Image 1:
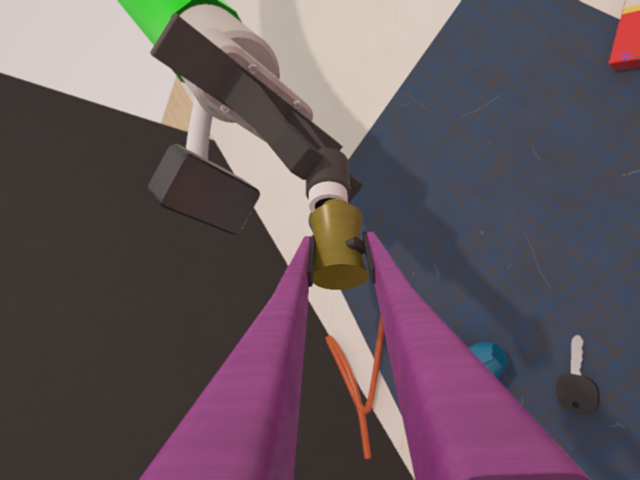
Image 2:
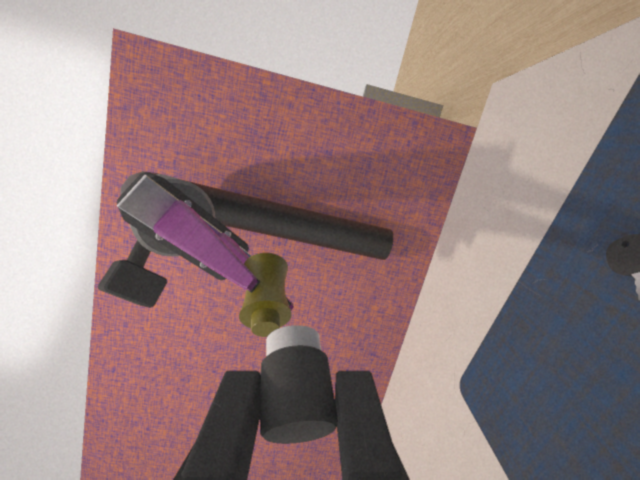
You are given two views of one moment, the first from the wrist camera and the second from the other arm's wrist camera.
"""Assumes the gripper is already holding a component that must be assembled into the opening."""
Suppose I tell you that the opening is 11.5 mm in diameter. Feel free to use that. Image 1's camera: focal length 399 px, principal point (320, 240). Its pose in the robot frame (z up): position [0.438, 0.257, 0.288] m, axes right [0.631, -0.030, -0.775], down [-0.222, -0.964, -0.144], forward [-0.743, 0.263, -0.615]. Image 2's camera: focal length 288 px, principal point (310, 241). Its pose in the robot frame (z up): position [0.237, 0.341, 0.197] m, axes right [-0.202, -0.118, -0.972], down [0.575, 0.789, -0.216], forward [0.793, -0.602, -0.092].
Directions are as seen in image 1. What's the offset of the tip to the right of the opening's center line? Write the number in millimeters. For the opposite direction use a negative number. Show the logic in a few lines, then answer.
Tip at (335, 207), opening at (328, 206)
Gap along the axis ≈ 10.5 mm
Pushed straight in, it lands at (334, 184)
Its miss has a component of 6.9 px to the right
Scale that way ≈ 2.56 px/mm
Offset = 6.9 / 2.56 = 2.7 mm
Answer: 2.7

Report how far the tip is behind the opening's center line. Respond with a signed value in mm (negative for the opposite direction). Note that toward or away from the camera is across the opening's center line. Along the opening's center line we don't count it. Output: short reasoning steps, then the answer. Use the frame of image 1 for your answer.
Image 1: tip at (335, 207), opening at (328, 206)
Image 2: tip at (265, 329), opening at (293, 339)
Let g be the gap along the axis, d the offset away from image 1's camera, and s the offset to the right in image 1
s ≈ 2.7 mm
In image 1 it looks 0.3 mm out along the axis: 0.8 g + 0.6 d - 0.01 s = 0.3
In image 2 it looks -9.2 mm across the axis (right is positive): 0.8 d + 0.6 s = -9.2
Solving: g = 10.6 mm, d = -13.5 mm
Answer: -13.5
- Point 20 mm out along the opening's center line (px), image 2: (289, 287)
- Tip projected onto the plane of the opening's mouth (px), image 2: (265, 359)
